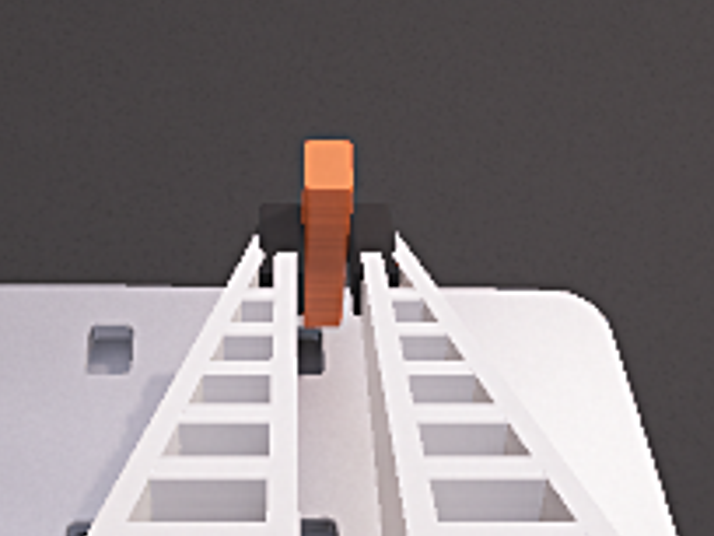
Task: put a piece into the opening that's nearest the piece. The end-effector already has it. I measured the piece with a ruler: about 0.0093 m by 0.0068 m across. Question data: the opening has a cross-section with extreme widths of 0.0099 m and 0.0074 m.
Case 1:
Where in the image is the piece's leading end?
(321,305)

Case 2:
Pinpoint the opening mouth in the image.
(302,349)

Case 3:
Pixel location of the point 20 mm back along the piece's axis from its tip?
(325,233)

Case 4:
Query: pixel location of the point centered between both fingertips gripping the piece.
(324,224)

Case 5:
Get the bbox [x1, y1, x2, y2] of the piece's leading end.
[301, 283, 342, 328]

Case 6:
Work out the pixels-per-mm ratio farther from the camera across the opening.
4.7

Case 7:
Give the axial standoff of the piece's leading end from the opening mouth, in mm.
9

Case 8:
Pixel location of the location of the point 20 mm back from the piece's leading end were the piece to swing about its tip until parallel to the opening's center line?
(334,230)

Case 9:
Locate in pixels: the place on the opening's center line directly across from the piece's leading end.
(306,322)

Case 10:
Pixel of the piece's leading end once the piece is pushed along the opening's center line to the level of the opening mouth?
(316,332)

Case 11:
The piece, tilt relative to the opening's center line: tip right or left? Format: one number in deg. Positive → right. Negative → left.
4

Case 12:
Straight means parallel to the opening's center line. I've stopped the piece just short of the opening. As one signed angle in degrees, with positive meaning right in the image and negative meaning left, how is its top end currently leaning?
-4°

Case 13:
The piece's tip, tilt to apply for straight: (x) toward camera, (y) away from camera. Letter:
x

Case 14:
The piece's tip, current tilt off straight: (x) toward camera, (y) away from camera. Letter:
y

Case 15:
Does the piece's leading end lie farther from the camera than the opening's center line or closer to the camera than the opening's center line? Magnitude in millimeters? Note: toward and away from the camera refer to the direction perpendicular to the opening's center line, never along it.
4 mm farther

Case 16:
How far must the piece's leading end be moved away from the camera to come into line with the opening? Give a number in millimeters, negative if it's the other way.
-4

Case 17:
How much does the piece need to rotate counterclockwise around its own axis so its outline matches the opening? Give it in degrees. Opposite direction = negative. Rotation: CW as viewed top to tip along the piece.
2

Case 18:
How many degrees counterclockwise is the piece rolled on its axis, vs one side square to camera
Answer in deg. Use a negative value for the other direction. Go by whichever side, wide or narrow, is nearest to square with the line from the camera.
4
